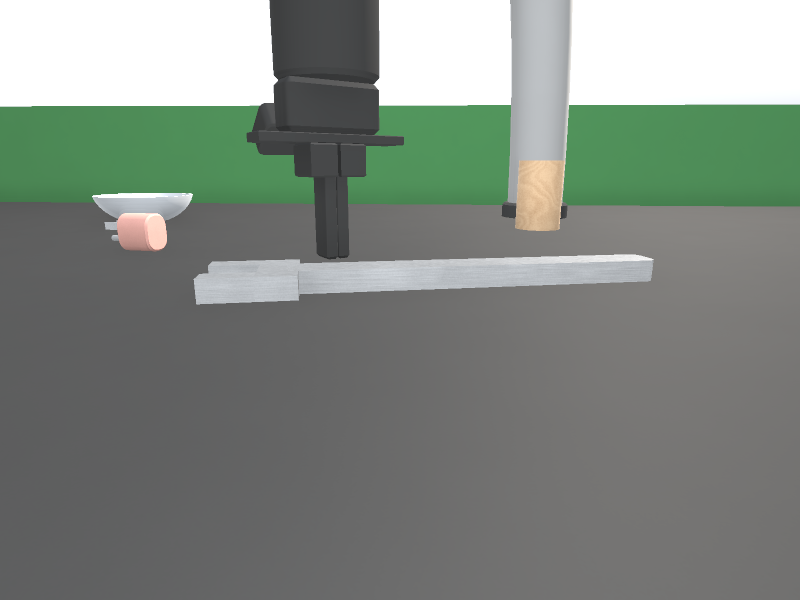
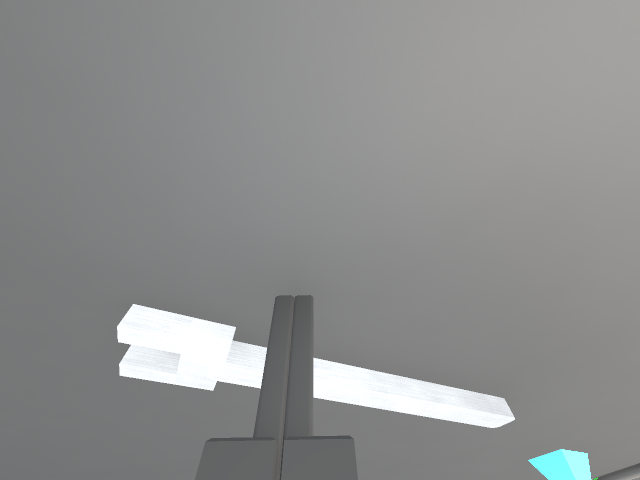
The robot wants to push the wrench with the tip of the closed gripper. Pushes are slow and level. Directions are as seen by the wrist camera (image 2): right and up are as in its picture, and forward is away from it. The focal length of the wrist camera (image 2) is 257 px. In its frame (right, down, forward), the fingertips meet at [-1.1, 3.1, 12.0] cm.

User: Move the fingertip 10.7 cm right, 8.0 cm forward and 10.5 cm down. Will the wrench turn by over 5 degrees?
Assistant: Yes
